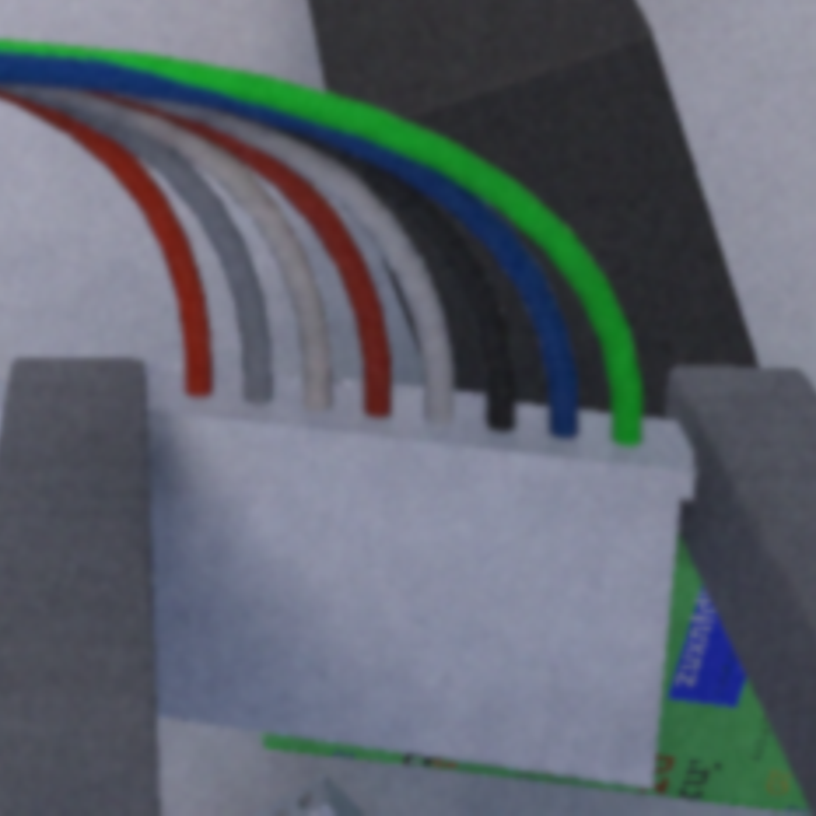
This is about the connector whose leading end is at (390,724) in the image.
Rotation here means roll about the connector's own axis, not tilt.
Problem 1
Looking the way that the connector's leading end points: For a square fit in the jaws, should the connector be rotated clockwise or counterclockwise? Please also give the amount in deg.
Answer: 12° counterclockwise
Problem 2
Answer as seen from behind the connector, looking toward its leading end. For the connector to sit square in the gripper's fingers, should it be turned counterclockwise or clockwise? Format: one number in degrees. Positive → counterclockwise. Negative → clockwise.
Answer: +12
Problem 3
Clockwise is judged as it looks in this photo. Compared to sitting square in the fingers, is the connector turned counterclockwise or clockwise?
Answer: Clockwise
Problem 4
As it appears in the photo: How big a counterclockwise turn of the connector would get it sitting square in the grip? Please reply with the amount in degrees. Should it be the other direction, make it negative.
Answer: +12
